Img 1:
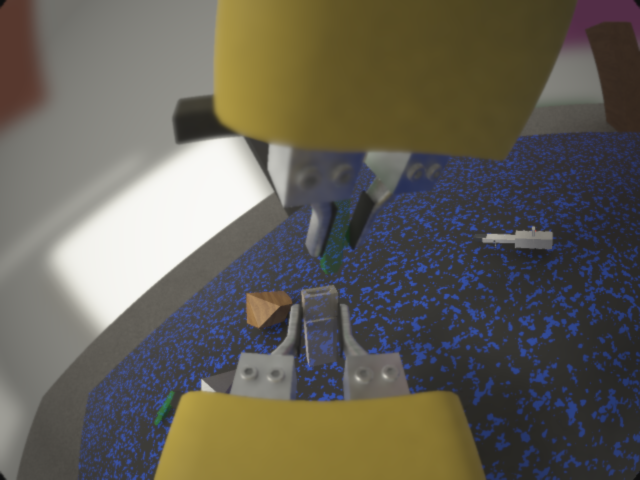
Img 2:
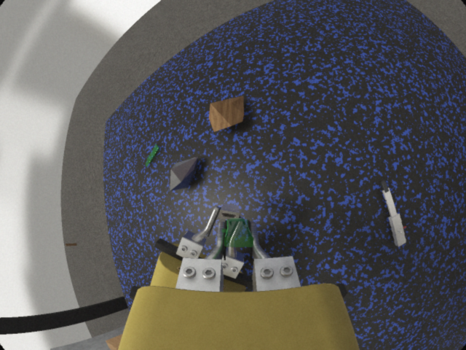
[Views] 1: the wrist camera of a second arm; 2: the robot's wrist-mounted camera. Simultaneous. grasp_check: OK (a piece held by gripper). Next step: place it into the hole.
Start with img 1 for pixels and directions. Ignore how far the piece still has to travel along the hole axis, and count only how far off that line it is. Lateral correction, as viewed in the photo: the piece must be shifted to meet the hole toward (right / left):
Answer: Left
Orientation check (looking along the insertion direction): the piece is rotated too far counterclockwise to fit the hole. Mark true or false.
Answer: True
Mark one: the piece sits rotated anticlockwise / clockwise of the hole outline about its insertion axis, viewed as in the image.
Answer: anticlockwise
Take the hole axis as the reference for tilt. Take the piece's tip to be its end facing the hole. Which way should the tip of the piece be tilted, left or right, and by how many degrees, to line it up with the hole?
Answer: Right, 2 degrees
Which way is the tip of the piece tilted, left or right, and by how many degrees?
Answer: Left, 2 degrees
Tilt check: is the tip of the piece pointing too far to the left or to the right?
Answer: left
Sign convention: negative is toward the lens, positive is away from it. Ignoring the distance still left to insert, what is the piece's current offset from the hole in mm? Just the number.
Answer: 1.5
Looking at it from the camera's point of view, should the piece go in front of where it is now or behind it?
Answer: front
